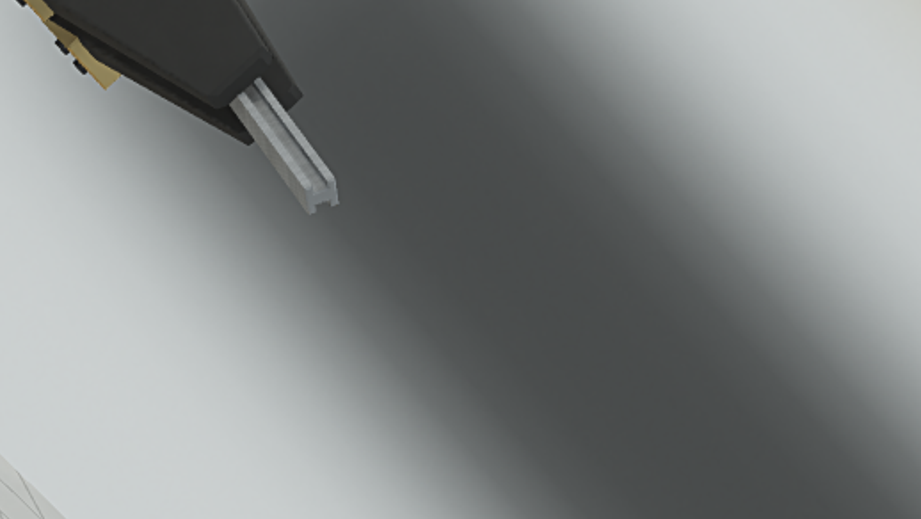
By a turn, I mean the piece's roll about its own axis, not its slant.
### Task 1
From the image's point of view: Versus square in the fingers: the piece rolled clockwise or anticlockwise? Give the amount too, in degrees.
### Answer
clockwise, 24.9 deg
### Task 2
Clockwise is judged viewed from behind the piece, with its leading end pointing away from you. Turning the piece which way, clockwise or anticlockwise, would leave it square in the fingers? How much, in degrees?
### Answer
clockwise, 24.9 deg
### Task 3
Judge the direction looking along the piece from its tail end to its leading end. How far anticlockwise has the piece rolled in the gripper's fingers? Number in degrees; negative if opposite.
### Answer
24.9
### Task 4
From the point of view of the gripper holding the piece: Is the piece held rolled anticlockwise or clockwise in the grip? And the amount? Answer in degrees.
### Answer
anticlockwise, 24.9 deg
